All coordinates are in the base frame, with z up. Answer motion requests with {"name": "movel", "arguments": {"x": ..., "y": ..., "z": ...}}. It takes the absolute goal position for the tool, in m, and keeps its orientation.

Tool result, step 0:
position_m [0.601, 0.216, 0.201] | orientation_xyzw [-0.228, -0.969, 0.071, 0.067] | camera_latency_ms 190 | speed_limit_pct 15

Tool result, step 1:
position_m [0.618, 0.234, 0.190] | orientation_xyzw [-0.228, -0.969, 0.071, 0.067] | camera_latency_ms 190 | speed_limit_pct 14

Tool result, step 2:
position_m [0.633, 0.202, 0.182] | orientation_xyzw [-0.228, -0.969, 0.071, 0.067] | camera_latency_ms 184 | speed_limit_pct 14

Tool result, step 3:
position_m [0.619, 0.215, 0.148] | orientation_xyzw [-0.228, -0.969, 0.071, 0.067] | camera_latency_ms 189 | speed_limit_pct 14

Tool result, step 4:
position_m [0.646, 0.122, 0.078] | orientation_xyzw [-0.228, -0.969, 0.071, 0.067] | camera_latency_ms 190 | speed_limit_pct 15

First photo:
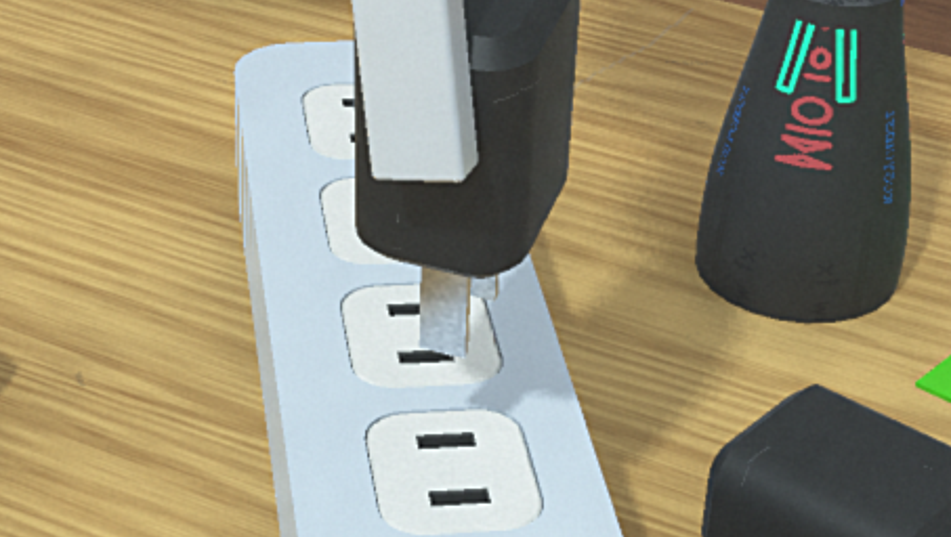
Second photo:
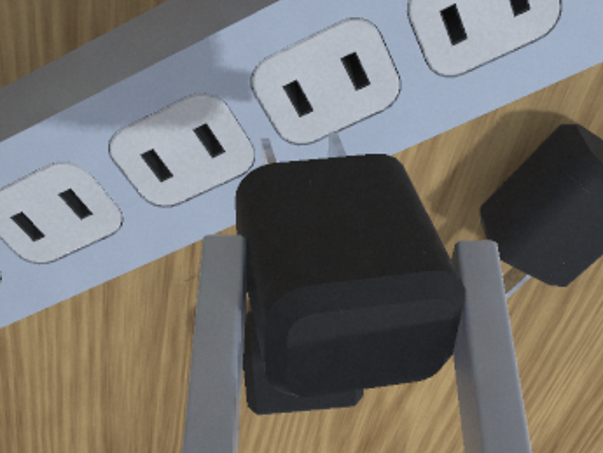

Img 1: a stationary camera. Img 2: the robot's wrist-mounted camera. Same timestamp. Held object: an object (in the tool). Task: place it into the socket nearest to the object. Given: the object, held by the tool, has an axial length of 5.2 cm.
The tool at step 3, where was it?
[0.619, 0.215, 0.148]

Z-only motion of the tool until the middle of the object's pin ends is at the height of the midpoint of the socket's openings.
{"name": "movel", "arguments": {"x": 0.646, "y": 0.122, "z": 0.059}}

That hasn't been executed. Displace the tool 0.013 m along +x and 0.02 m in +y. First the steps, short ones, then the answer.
Now at [0.646, 0.122, 0.078]
Move by [0.013, 0.020, 0.000]
x: 0.646 + 0.013 = 0.659
y: 0.122 + 0.020 = 0.142
z: 0.078 + 0.000 = 0.078
So: {"name": "movel", "arguments": {"x": 0.659, "y": 0.142, "z": 0.078}}

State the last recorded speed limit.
15%
